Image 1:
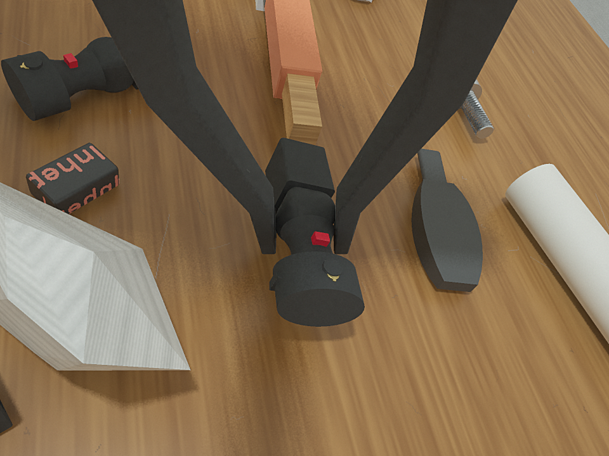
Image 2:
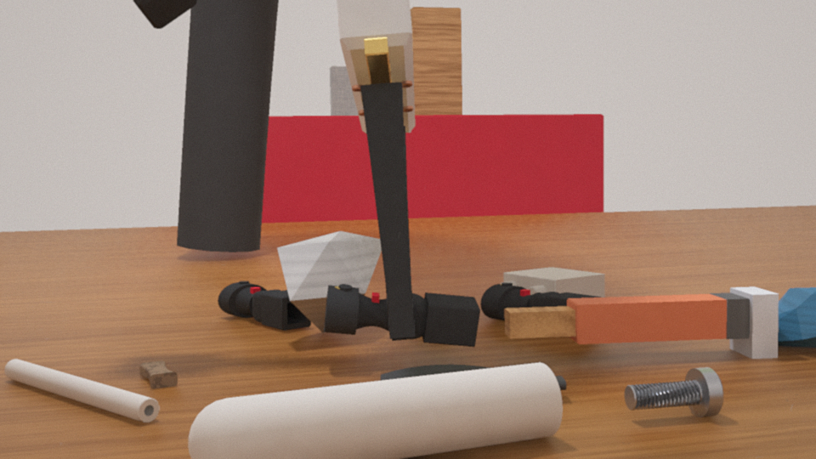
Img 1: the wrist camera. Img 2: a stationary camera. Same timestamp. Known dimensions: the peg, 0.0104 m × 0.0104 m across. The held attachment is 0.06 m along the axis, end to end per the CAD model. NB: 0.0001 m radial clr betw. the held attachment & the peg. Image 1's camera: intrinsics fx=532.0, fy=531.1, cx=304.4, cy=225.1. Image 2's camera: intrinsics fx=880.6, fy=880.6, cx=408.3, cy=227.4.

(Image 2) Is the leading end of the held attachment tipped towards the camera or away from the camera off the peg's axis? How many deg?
2 degrees away
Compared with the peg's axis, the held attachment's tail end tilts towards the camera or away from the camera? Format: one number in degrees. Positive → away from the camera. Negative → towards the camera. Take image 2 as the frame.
-2
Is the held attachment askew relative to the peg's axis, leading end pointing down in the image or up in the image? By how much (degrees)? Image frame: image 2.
7 degrees down
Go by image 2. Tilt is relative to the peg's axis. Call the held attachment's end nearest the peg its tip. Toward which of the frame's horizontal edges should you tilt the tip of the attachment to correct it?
Toward the top edge
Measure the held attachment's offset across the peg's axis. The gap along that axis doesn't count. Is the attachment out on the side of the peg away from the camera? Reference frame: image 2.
Yes
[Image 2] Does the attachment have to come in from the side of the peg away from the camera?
Yes
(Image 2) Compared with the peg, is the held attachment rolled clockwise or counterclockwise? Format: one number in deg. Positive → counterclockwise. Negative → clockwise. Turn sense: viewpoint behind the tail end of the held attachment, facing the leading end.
-10
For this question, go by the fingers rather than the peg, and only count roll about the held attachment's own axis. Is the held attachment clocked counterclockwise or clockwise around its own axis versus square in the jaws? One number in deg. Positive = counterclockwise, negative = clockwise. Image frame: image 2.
-23
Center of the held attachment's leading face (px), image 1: (294,159)
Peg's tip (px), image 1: (304,135)
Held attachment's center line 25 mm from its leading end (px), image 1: (304,212)
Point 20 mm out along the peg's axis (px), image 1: (310,178)
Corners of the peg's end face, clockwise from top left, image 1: (293,123), (322,126), (314,146), (287,144)
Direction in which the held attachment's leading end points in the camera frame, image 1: [-0.13, -0.74, 0.66]
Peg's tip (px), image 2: (507,323)
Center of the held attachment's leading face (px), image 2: (474,321)
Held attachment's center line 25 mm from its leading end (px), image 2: (413,316)
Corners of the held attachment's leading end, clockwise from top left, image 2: (474,296), (480,309), (475,348), (469,333)
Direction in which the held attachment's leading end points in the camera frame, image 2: [0.99, 0.10, 0.10]
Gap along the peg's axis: 12.4 mm
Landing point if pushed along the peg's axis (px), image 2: (504,320)
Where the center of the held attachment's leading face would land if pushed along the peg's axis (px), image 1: (291,133)
